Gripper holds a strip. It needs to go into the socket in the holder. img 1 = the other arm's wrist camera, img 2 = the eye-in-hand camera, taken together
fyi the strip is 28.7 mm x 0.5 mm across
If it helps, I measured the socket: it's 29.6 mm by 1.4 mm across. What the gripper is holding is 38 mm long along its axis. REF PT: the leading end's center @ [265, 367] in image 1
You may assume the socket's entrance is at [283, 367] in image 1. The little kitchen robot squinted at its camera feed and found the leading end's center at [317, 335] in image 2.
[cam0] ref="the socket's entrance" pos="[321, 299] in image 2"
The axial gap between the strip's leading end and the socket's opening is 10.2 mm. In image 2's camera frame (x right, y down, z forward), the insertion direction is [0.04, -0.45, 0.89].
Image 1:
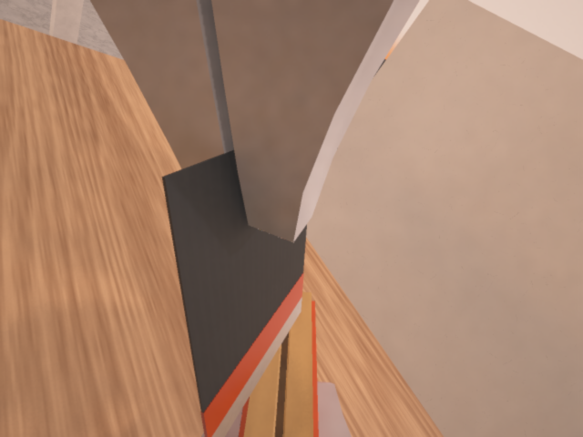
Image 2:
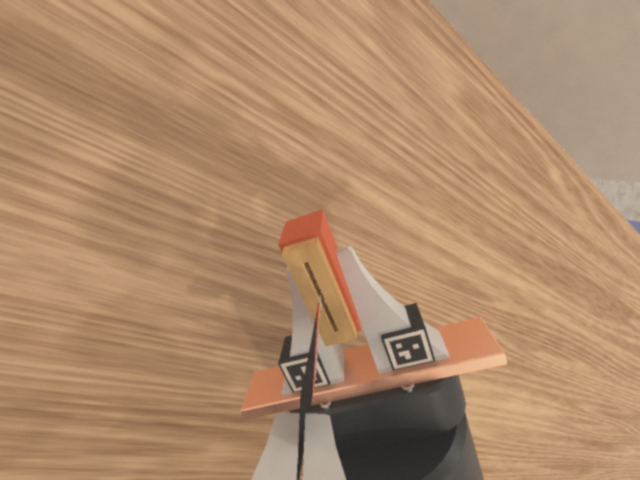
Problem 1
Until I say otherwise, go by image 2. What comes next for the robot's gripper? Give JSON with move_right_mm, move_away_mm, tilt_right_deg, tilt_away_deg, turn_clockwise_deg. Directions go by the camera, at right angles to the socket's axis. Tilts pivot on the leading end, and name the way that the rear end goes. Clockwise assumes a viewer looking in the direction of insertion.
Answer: {"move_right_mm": 0.5, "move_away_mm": -6.4, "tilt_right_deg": 4, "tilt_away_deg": 7, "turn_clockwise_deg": -23}
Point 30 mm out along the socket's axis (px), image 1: [290, 257]
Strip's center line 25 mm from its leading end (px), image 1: [265, 239]
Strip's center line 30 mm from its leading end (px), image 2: [304, 416]
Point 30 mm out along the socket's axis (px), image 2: [317, 372]
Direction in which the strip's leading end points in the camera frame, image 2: [0.10, -0.34, 0.94]
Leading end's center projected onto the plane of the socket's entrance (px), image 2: [319, 314]
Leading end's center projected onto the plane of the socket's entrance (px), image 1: [265, 396]
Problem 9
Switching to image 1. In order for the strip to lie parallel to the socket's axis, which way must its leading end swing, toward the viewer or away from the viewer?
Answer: Away
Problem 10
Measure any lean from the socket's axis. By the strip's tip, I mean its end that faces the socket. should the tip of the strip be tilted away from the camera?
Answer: yes
